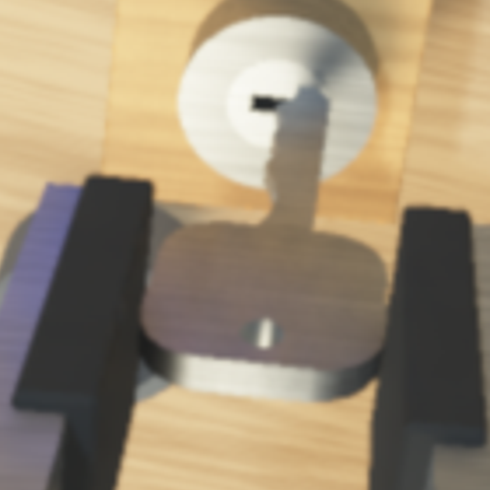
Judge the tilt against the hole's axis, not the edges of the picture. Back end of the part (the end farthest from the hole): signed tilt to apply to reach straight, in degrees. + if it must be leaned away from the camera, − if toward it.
4°

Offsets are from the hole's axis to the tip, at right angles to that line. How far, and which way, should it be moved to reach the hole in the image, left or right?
3.2 mm left

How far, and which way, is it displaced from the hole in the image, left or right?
3.2 mm right

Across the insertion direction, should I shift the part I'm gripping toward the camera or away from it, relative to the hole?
I should shift it away from the camera.

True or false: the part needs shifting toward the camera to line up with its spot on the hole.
False

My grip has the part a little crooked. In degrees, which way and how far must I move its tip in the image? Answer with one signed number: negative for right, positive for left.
2°
